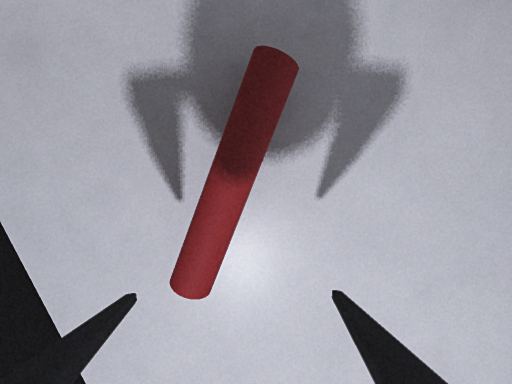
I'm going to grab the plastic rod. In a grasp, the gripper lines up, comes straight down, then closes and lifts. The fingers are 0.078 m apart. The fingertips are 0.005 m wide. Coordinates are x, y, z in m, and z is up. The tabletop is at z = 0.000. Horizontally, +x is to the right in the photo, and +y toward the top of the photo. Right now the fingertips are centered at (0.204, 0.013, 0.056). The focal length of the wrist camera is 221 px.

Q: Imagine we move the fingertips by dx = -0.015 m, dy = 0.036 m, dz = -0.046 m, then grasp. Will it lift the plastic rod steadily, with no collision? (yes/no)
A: yes

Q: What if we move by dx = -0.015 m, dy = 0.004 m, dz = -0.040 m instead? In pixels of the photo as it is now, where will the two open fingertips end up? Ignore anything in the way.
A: (147, 247) and (282, 245)

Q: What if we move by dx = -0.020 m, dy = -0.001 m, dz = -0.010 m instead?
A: (103, 285) and (278, 283)

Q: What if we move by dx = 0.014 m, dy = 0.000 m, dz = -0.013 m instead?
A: (181, 279) and (352, 276)

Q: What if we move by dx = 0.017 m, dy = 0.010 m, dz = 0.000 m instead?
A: (177, 275) and (375, 272)

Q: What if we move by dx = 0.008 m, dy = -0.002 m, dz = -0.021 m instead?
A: (175, 273) and (333, 270)

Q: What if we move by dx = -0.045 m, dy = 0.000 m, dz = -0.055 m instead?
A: (112, 243) and (232, 241)

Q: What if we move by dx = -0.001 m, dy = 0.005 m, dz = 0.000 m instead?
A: (133, 285) and (329, 282)
